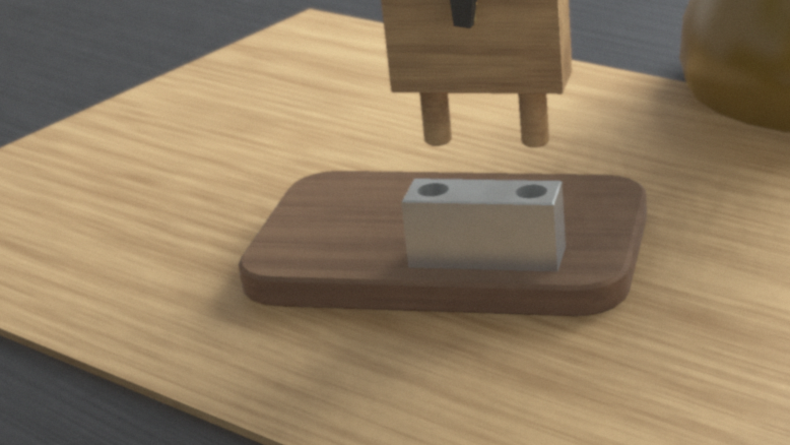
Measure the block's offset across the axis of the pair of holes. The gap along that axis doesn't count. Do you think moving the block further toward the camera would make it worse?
No
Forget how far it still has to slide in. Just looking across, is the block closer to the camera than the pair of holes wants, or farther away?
farther away
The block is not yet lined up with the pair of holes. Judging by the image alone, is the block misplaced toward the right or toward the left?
Toward the right
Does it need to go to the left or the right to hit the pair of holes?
left
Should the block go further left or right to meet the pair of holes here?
left
